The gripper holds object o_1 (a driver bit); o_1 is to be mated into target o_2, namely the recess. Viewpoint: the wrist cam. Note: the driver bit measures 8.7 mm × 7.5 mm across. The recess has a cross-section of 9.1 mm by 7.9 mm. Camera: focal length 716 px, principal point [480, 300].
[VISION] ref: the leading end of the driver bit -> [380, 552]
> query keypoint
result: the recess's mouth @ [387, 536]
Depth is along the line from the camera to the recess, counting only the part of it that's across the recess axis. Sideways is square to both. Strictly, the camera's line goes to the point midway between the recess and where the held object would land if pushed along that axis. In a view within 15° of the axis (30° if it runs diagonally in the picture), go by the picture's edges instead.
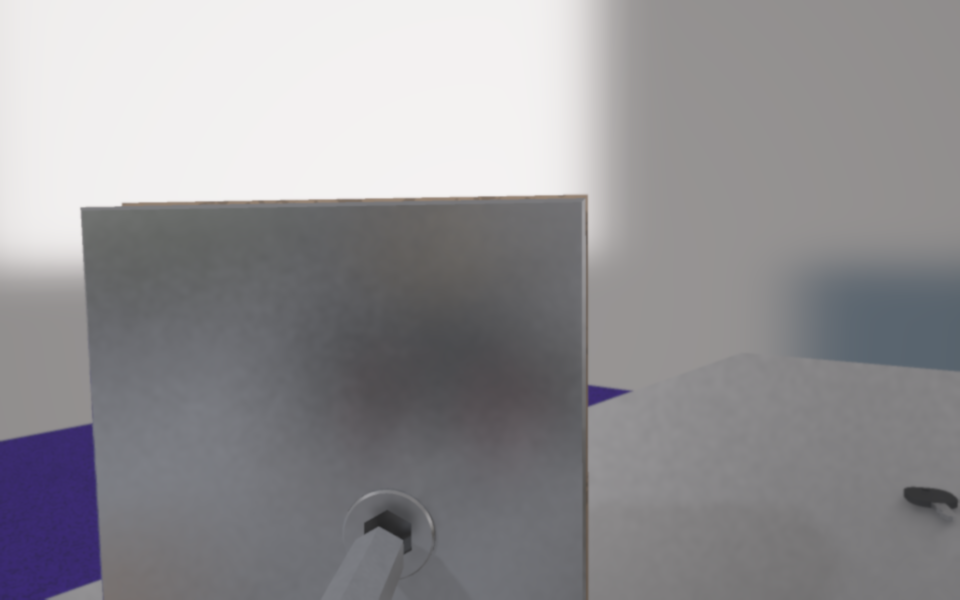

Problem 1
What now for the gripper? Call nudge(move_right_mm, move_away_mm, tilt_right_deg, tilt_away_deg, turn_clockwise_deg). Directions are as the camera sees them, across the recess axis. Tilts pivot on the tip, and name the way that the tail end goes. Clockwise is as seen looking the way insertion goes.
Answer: nudge(0.0, 0.0, 0, 0, 0)
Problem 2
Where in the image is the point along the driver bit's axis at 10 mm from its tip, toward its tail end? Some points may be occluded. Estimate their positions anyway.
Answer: [365, 582]
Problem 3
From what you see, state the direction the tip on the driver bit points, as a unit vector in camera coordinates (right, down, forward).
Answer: [0.07, -0.08, 0.99]
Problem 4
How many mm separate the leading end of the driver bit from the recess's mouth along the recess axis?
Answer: 5.8 mm
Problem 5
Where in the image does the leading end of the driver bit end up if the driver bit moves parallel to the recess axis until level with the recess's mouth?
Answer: [387, 536]
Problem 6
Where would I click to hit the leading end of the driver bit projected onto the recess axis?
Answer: [380, 551]
